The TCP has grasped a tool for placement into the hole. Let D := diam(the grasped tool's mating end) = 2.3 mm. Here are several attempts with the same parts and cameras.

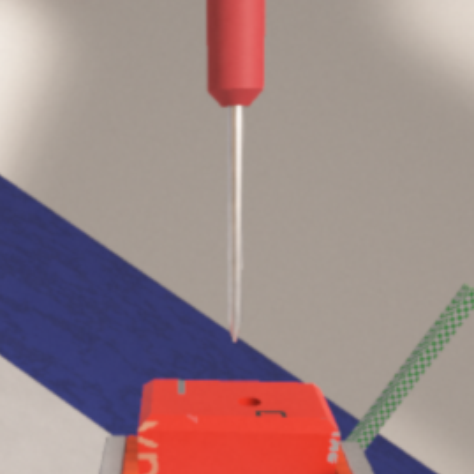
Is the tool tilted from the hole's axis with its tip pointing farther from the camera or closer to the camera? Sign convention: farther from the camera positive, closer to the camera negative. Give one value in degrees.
-5
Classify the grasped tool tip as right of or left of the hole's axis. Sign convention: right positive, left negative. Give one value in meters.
-0.003
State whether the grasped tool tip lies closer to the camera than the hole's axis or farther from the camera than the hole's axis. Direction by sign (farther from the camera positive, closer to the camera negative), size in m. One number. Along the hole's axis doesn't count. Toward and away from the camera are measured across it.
0.001

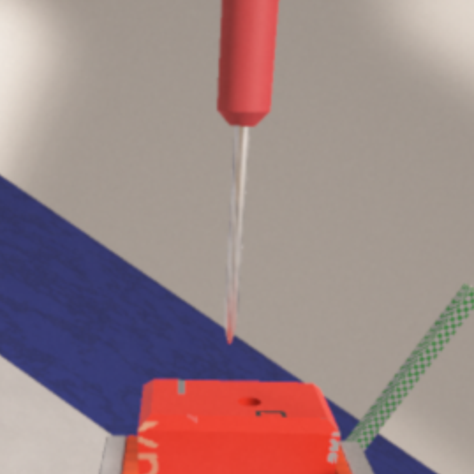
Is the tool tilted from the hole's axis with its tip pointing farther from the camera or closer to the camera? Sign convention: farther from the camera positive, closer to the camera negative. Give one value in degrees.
0
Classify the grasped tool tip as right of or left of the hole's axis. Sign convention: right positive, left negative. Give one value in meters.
-0.004
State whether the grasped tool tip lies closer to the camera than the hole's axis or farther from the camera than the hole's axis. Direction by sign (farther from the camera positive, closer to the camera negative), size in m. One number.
0.009

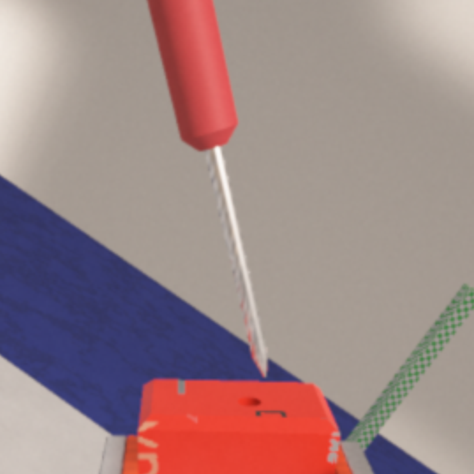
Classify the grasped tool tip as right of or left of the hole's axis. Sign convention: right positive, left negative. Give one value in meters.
0.002
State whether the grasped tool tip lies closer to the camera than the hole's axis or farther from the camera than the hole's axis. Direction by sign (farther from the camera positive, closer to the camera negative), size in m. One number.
-0.004

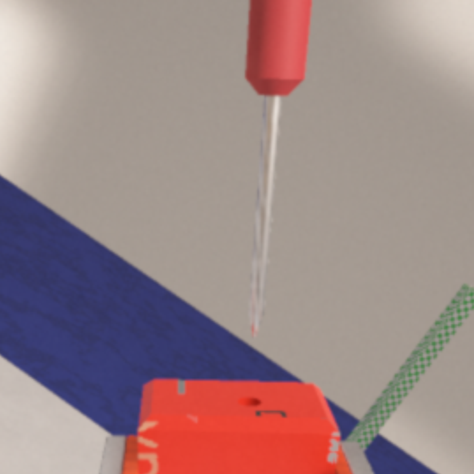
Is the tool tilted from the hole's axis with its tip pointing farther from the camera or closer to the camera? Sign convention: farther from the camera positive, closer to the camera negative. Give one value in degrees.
0
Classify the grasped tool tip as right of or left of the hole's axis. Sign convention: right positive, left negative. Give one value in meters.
0.000
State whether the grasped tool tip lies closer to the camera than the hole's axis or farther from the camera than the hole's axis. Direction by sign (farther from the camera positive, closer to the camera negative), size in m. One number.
0.000

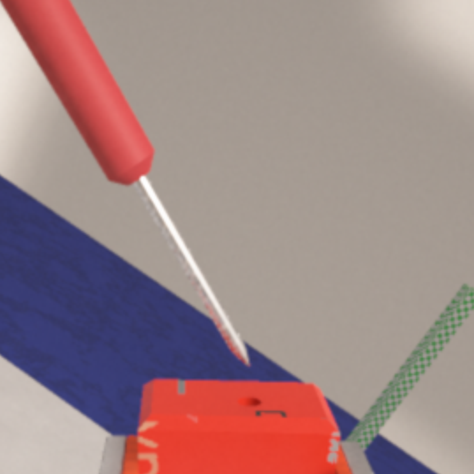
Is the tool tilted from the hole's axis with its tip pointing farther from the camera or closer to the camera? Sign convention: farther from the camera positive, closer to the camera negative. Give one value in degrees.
4
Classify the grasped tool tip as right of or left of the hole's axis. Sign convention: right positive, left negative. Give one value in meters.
-0.001
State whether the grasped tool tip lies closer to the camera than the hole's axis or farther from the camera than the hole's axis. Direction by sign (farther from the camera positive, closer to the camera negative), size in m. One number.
0.003

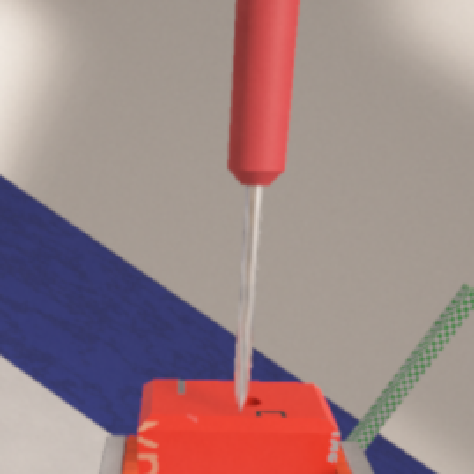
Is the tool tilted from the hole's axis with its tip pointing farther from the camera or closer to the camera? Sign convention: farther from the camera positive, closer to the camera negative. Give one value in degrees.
-3
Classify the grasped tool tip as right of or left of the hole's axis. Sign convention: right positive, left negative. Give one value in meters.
-0.001
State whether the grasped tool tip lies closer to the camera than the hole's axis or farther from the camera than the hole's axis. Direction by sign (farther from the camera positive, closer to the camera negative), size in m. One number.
-0.005

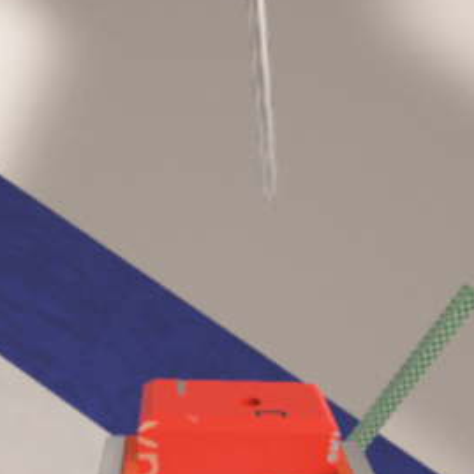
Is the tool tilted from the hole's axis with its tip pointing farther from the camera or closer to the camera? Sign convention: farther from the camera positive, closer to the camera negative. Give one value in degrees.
8
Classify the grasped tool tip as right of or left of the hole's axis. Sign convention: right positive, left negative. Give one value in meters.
0.001
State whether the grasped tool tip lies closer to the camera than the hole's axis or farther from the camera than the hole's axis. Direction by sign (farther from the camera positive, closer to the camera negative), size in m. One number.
0.000

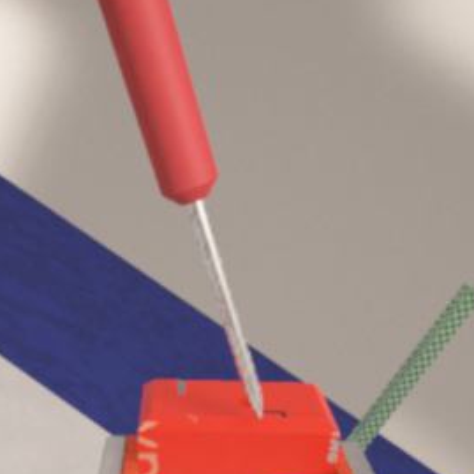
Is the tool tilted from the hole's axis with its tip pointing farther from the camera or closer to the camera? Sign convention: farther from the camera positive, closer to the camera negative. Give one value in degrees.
3
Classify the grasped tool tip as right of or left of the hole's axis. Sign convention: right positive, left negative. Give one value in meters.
0.002
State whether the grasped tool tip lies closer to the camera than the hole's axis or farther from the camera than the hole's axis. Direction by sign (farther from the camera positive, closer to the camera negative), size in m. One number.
-0.008
